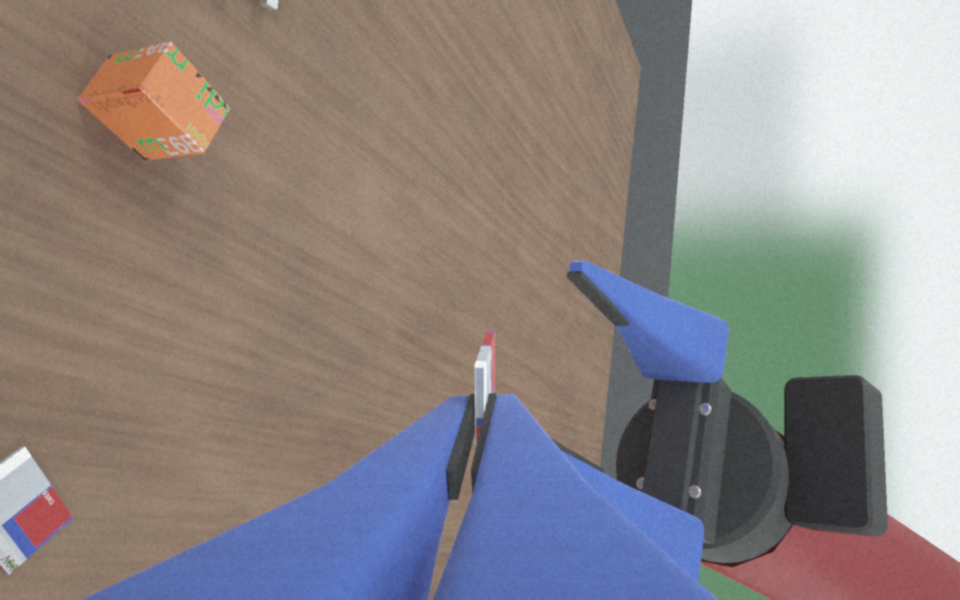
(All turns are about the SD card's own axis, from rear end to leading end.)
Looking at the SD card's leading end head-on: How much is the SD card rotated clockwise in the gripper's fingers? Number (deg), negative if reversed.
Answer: -3
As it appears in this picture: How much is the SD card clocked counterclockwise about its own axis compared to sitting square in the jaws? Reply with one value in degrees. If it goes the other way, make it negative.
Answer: -3
